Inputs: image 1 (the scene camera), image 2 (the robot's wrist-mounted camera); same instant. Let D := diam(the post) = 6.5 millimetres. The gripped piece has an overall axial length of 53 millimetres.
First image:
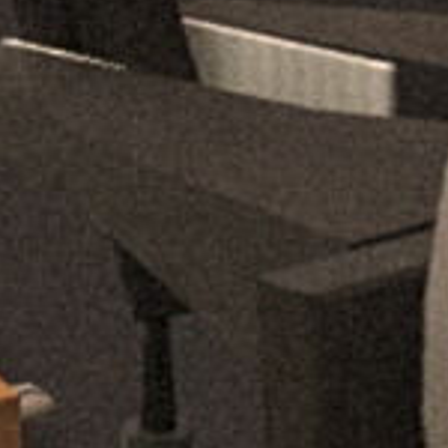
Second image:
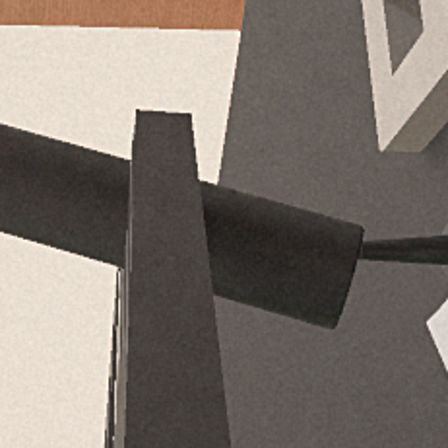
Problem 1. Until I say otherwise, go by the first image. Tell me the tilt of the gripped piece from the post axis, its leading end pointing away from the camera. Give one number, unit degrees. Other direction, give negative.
-15

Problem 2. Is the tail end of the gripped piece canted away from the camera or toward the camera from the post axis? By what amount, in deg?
Away, 15 deg

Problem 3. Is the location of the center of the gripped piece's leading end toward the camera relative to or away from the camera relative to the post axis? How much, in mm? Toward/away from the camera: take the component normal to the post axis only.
Toward, 2.4 mm

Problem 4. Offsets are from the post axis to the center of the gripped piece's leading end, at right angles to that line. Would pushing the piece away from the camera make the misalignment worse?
No
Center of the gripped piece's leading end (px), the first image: (195, 304)
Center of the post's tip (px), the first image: (157, 317)
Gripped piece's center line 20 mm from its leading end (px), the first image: (129, 73)
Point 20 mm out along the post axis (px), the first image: (156, 90)
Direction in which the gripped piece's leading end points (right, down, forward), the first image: [0.27, 0.96, -0.03]
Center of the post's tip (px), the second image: (359, 250)
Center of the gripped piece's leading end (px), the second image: (349, 278)
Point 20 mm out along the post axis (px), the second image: (168, 251)
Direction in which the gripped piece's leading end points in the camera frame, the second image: [0.95, 0.28, -0.11]
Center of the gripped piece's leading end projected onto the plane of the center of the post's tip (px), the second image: (368, 278)
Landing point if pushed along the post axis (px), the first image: (195, 327)
